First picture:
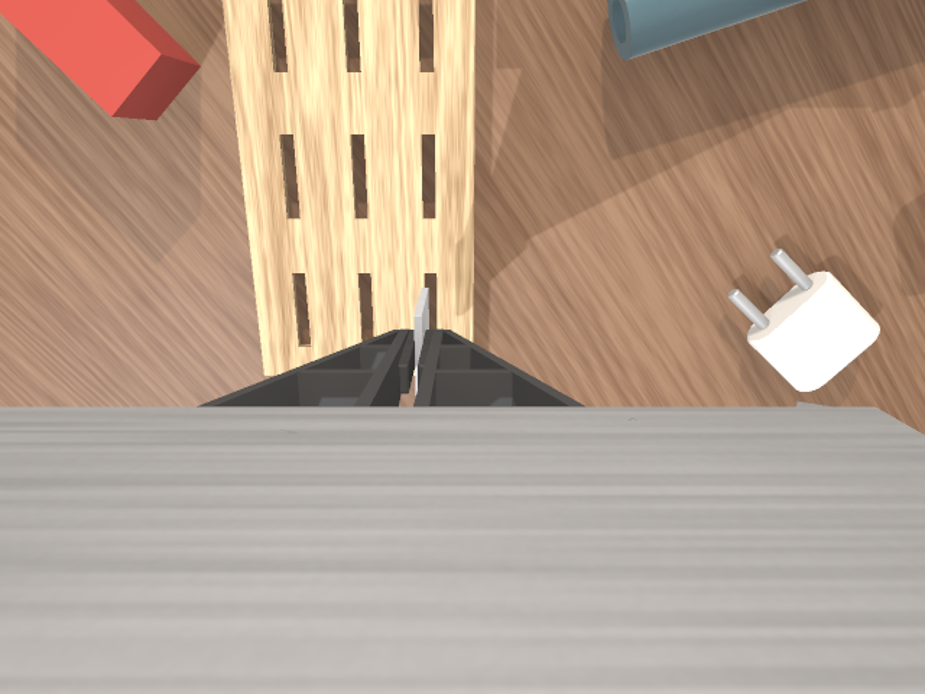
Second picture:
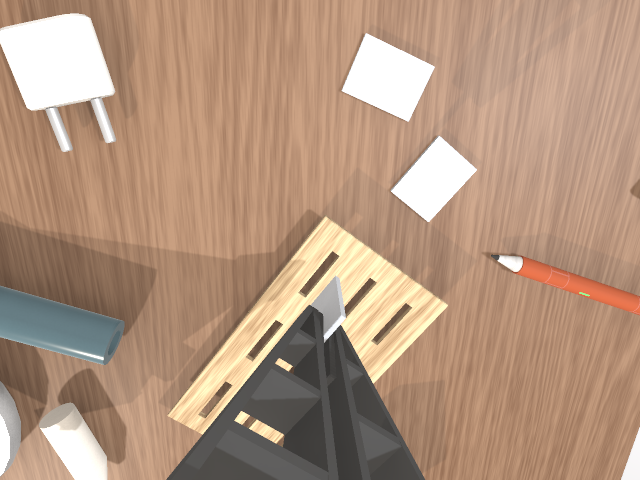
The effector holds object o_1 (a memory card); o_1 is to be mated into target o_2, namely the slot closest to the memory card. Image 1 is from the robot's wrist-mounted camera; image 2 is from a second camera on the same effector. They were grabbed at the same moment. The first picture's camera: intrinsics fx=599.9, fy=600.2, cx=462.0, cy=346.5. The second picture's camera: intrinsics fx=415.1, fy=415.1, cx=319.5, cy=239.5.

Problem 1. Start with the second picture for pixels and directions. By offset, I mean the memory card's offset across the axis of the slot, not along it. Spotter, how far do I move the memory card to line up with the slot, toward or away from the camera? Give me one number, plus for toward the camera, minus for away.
+1.1 mm
